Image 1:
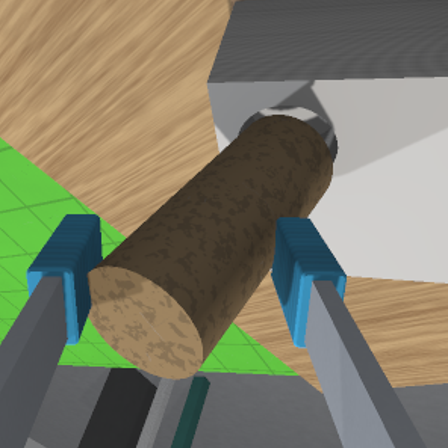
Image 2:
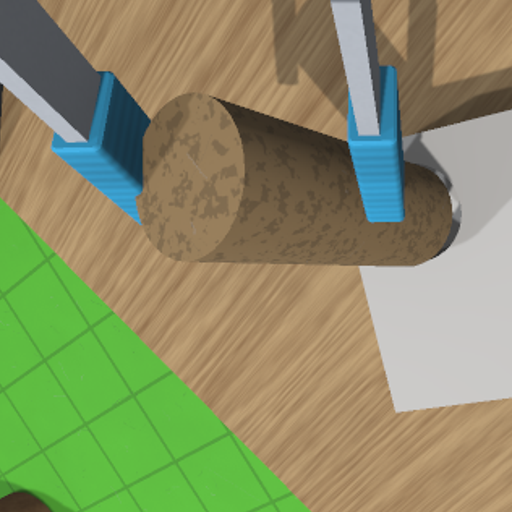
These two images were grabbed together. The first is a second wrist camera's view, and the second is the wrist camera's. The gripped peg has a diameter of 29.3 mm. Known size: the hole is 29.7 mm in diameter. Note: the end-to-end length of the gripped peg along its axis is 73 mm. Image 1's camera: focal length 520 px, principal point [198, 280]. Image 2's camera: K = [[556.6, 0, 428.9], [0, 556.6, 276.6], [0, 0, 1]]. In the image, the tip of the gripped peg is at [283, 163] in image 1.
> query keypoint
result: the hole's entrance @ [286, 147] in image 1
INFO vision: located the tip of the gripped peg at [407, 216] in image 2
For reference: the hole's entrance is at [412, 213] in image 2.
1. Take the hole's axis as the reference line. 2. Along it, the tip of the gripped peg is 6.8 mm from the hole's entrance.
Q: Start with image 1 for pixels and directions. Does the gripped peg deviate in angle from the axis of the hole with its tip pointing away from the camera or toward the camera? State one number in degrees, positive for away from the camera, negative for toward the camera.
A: 11.8
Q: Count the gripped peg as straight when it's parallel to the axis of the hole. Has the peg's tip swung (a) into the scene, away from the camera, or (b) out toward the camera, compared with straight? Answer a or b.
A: a
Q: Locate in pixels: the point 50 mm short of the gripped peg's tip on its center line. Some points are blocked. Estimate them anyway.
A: [197, 261]
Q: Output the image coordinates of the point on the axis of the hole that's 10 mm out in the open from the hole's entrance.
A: [281, 171]
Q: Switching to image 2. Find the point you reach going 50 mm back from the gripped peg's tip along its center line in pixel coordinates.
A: [281, 194]
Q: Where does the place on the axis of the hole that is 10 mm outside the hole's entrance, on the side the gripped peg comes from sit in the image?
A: [404, 217]
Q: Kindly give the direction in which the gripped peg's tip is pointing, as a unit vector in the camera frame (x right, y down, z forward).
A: [0.50, 0.00, 0.87]
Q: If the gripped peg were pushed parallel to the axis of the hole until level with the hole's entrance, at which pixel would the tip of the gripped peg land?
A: [412, 213]
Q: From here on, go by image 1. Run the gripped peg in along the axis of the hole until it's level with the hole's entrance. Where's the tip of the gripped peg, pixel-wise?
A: [286, 147]
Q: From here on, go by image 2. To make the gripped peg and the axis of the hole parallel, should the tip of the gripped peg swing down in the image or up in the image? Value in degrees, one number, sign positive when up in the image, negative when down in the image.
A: 10.5
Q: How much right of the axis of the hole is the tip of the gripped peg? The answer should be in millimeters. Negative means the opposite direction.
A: 0.1
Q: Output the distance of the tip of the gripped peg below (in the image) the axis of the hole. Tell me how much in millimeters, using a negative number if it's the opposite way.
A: 0.0
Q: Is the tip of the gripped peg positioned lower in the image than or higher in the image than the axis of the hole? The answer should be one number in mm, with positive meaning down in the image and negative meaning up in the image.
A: 0.0
